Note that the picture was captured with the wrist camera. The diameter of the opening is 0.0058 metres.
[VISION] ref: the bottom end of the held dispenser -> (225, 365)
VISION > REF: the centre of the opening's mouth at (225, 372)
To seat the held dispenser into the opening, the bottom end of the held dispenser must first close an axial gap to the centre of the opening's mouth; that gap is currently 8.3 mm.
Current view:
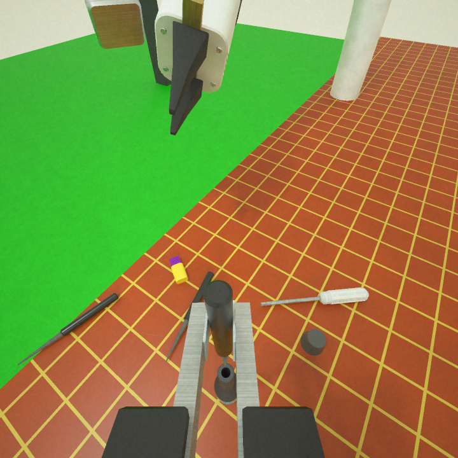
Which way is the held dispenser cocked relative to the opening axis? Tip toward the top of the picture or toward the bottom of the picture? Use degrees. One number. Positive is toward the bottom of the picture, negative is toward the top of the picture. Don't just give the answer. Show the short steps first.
Tip at (225, 365)
50 mm back along its center line: (223, 342)
If it were straight, that would be at (223, 342)
The difference has a component of 0.0 px toward the top of the picture
At about 2.46 px/mm, that's 0.0 / 2.46 = 0.0 mm
Its tail end leans asin(0.0 / 50) = 0° that way
=> 0
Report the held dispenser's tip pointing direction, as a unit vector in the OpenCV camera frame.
[0.01, 0.63, 0.78]
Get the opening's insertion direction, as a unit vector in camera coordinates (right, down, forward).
[0.01, 0.63, 0.78]
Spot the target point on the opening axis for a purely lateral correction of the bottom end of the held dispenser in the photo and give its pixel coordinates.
(225, 370)
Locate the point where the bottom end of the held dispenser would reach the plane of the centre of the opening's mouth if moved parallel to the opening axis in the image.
(226, 368)
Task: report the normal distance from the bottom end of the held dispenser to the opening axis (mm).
2.4 mm
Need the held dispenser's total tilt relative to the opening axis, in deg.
0°
